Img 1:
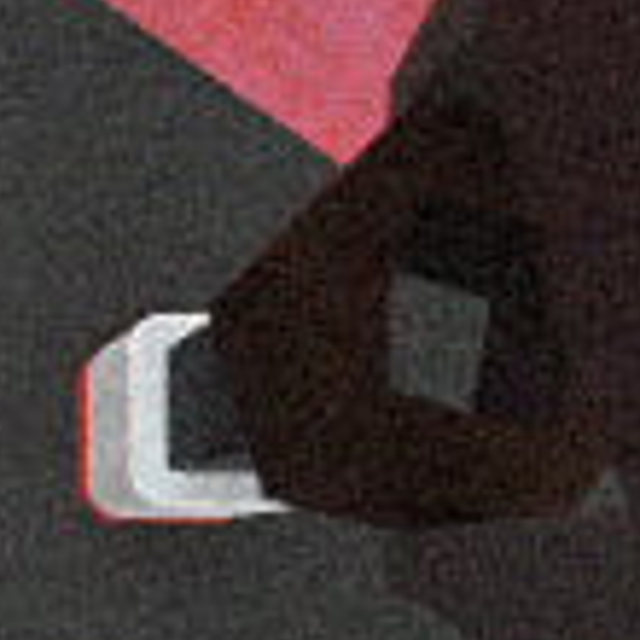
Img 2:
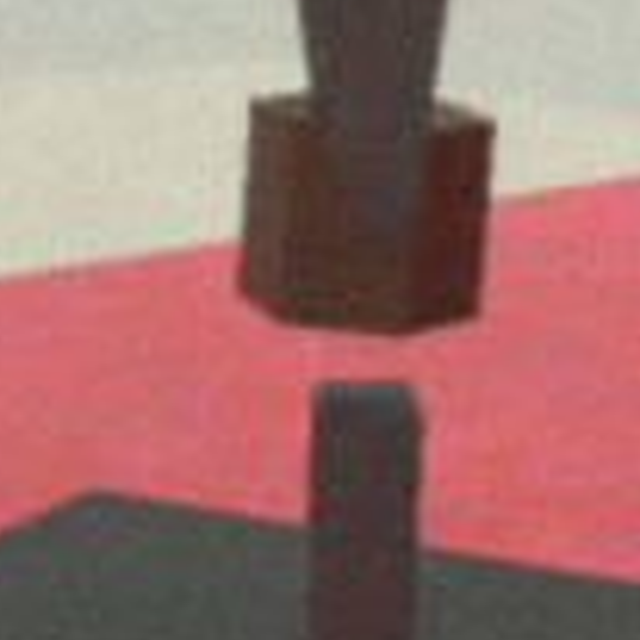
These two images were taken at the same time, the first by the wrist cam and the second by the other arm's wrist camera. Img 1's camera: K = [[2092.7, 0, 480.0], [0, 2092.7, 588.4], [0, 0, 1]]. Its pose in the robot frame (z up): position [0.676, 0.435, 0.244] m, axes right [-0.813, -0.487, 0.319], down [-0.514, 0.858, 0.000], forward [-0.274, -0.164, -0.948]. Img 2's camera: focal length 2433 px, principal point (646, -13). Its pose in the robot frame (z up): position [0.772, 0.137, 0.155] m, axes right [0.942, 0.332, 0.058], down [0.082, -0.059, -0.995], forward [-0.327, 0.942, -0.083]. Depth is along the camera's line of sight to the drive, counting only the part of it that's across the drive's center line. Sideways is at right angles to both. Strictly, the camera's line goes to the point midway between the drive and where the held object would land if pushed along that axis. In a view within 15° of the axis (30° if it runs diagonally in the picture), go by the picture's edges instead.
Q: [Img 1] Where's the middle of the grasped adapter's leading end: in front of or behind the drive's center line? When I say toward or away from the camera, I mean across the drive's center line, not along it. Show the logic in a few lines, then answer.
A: Img 1: leading end at (393, 360), drive at (338, 366)
Img 2: leading end at (357, 307), drive at (368, 388)
Let g be the gap along the axis, d the offset away from img 1's camera, and s the offset downward in img 1
s ≈ 1.1 mm
In img 1 it looks 4.1 mm out along the axis: 0.27 g + 0.96 d - 0.01 s = 4.1
In img 2 it looks 9.5 mm out along the axis: 0.97 g - 0.12 d + 0.22 s = 9.5
Solving: g = 9.7 mm, d = 1.5 mm
=> Behind
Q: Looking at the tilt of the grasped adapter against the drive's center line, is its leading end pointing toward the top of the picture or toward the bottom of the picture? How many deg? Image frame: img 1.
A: Down, 2°
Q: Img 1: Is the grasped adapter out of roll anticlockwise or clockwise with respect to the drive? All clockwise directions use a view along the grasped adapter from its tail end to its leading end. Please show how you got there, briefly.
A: Across its leading end, its midline runs from (357, 524) to (430, 198)
Matched to the drive, that would run from (394, 529) to (392, 192)
So it's rolled about 13° clockwise
=> Clockwise
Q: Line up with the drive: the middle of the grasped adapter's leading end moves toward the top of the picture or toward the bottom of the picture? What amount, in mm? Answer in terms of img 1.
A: Up, 1.1 mm
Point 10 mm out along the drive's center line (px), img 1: (372, 353)
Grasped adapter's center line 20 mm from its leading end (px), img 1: (469, 322)
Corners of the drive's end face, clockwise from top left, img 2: (321, 377), (407, 377), (416, 399), (327, 399)
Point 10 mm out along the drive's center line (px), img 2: (372, 306)
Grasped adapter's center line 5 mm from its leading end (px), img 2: (360, 266)
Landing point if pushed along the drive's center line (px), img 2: (353, 387)
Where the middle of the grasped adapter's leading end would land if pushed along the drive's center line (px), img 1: (359, 372)
